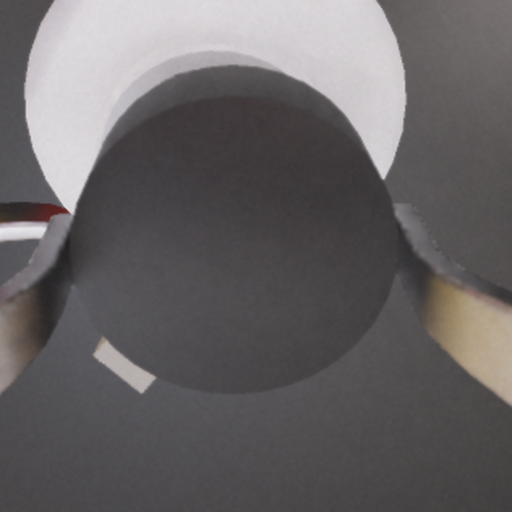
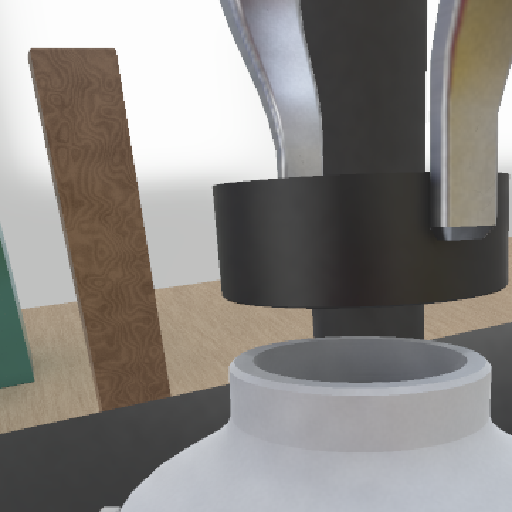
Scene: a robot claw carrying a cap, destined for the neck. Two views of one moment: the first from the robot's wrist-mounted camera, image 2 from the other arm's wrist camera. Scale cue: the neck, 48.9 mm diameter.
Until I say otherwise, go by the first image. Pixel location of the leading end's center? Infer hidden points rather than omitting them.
(233,201)
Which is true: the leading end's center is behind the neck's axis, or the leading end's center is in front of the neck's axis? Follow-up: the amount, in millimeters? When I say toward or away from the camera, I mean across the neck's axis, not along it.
2.7 mm behind
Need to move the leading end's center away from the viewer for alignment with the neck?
no
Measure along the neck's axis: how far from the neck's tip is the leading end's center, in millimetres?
12.8 mm
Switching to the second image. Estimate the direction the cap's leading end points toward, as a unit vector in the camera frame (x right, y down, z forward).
[0.04, 0.97, 0.23]
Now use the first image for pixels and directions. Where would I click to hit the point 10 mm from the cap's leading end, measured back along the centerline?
(233,226)
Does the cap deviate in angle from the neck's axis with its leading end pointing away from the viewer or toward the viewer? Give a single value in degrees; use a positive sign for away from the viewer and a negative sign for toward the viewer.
3
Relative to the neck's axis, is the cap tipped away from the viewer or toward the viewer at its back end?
toward
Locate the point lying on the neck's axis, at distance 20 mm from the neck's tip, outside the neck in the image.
(214,207)
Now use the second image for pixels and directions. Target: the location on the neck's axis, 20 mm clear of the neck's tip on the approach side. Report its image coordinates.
(360,250)
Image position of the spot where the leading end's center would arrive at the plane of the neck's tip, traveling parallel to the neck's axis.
(364,352)
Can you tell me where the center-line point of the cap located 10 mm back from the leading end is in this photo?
(362,234)
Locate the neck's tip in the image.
(360,357)
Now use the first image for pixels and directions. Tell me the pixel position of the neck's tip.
(215,160)
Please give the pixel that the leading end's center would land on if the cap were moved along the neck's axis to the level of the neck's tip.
(232,172)
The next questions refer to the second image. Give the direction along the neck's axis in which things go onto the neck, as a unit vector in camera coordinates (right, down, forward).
[0.00, 0.98, 0.21]
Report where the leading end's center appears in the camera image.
(364,287)
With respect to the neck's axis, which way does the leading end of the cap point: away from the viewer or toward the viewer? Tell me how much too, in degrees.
1° away
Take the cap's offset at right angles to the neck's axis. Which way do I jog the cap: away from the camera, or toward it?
toward
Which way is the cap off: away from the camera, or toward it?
away
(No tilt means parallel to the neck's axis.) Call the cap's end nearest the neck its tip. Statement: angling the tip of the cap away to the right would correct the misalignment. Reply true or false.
false
